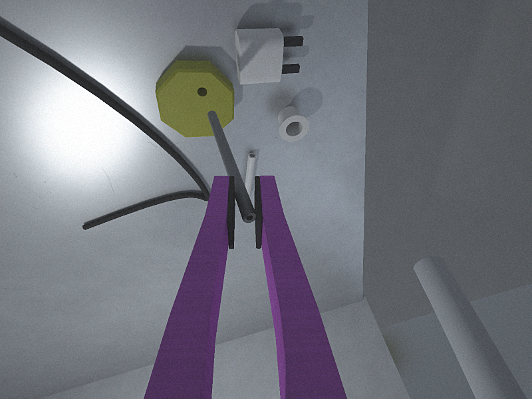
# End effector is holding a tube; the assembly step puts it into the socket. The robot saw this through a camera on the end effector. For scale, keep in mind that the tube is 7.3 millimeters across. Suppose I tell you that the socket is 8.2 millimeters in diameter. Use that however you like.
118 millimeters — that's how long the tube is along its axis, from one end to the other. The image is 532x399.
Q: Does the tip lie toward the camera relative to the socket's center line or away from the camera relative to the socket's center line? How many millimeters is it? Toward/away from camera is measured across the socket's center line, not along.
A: away, 3.6 mm
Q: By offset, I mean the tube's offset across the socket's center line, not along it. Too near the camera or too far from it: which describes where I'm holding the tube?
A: Too far from it.
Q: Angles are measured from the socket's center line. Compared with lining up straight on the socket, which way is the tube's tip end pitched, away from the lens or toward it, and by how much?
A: Away from the lens, 7°
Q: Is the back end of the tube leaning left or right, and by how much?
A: Right, 5°
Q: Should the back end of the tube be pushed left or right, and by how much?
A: Left, 5°
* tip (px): (212, 115)
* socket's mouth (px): (202, 91)
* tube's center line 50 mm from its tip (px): (223, 147)
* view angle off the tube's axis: 26°
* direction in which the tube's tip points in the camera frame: [-0.29, -0.64, 0.71]
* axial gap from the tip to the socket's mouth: 30.1 mm
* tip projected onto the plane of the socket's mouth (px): (209, 95)
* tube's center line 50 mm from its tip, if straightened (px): (218, 156)
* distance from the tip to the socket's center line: 6.4 mm
